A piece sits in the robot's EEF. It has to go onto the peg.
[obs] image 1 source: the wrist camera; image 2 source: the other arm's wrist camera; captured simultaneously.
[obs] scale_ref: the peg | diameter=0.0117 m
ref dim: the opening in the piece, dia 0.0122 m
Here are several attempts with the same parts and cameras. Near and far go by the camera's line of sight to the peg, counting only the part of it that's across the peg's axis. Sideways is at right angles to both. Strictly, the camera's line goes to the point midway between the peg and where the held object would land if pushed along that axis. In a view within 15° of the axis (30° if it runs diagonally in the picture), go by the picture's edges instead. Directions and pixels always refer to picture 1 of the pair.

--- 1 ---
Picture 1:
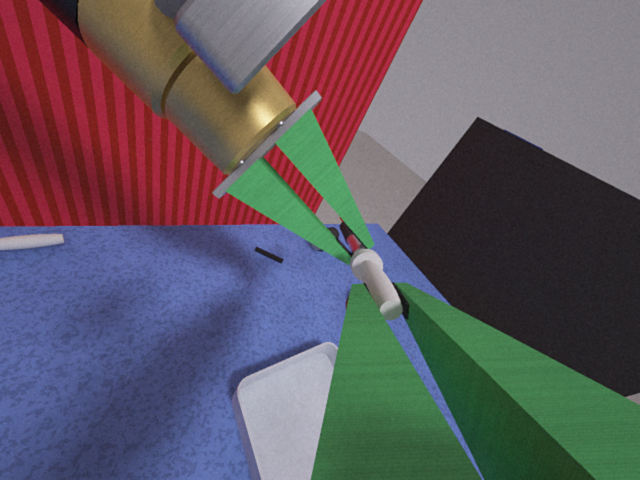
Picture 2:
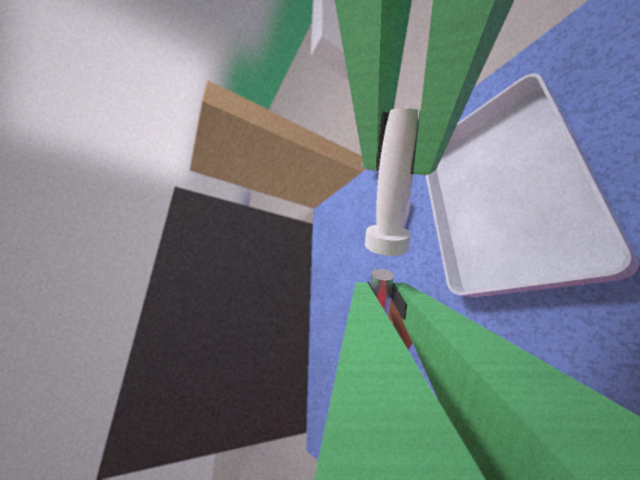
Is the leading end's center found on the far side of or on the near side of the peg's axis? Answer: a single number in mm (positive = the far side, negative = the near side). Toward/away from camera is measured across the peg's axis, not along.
0.0

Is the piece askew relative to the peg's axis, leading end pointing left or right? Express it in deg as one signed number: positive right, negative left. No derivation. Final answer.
0.0

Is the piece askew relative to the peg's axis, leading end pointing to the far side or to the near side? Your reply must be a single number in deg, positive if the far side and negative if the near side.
0.0
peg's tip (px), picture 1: [360, 255]

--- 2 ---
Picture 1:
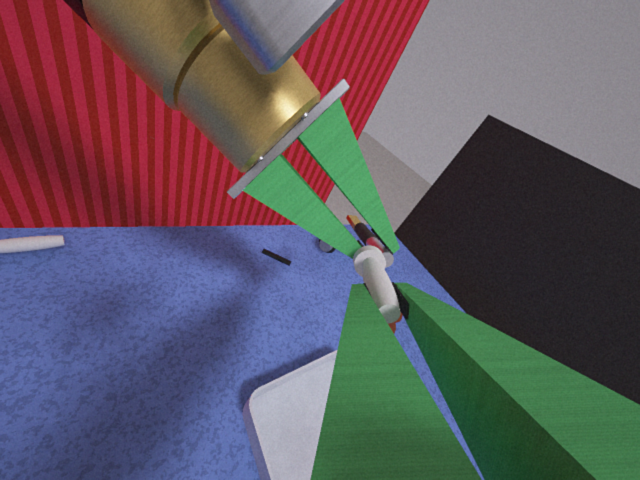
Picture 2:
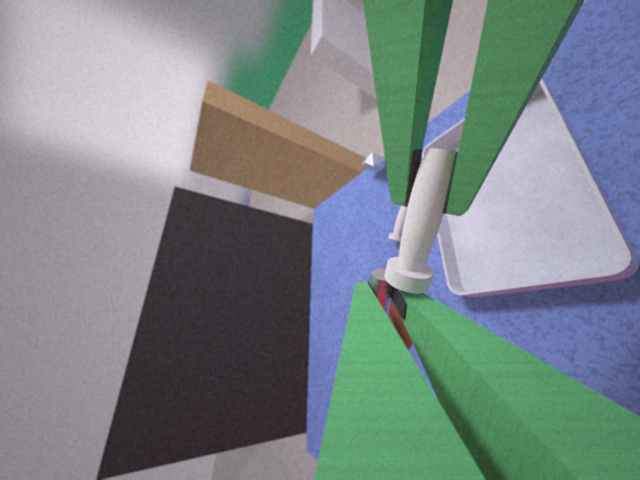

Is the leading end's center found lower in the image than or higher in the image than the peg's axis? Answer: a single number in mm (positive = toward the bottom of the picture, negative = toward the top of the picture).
-1.3

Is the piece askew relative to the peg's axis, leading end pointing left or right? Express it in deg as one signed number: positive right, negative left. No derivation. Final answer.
2.8

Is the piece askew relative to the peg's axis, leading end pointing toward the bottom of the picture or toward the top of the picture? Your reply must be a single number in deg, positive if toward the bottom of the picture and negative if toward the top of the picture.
-4.3
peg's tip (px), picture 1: [385, 259]

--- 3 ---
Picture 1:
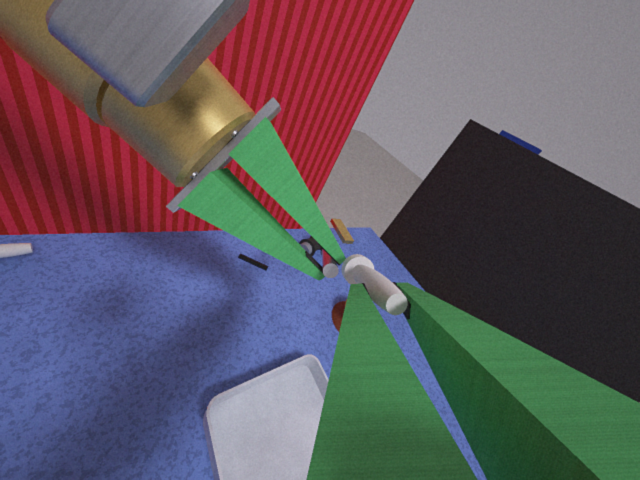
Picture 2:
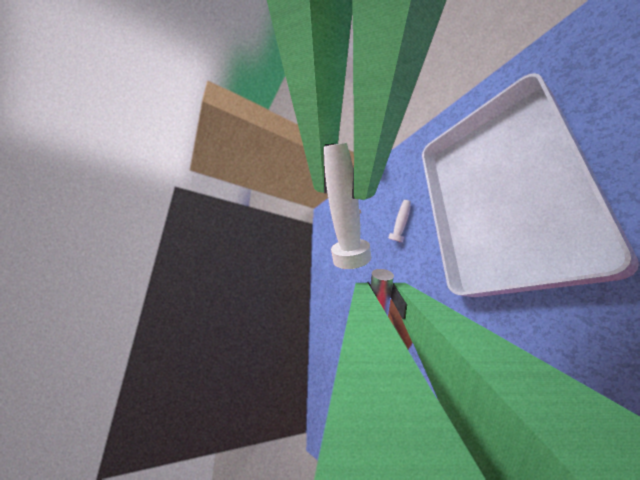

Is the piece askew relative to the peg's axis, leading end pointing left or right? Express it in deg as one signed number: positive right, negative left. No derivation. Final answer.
-10.1

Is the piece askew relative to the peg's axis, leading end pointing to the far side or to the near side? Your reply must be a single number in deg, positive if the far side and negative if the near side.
3.8
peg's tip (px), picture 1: [330, 270]

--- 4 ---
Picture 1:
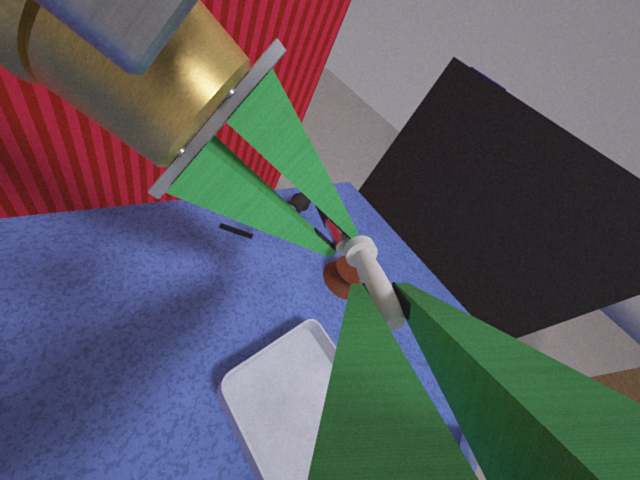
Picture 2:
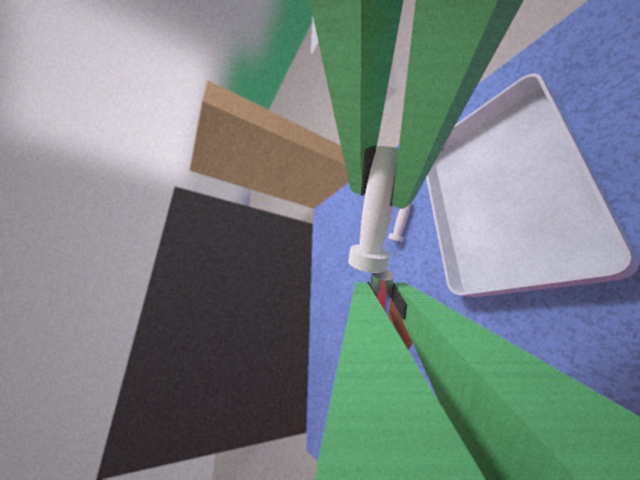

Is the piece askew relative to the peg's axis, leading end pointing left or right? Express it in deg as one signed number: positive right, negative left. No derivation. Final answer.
4.2

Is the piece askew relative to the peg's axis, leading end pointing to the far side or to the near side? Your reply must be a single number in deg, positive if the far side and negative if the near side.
-6.8
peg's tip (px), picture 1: [344, 247]
